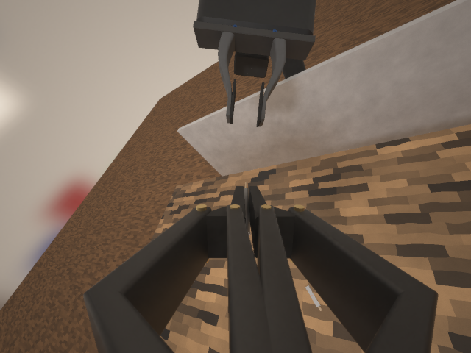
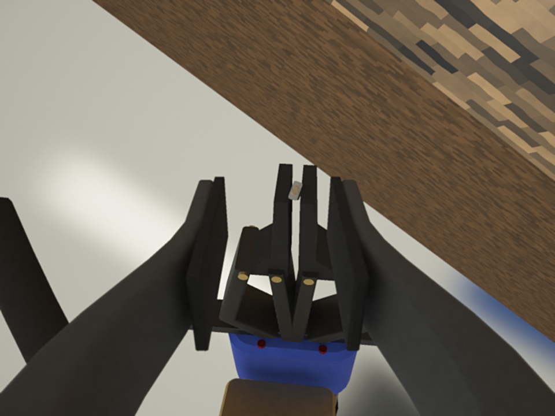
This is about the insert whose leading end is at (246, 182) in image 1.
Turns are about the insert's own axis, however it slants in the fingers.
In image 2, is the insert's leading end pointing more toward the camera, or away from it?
toward
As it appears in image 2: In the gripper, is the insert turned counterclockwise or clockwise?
clockwise
